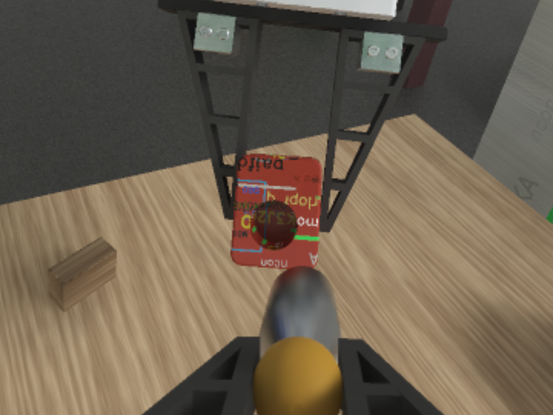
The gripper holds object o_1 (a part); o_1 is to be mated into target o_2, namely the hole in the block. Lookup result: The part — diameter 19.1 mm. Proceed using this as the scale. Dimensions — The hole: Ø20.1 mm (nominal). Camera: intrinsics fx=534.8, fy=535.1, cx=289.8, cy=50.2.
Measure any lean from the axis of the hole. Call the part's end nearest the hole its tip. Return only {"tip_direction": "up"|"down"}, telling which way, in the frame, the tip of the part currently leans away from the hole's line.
{"tip_direction": "up"}
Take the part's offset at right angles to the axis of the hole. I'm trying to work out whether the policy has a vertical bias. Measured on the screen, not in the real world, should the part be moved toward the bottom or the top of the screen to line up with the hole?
Top
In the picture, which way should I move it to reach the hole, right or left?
left
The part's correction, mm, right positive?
-12.9 mm
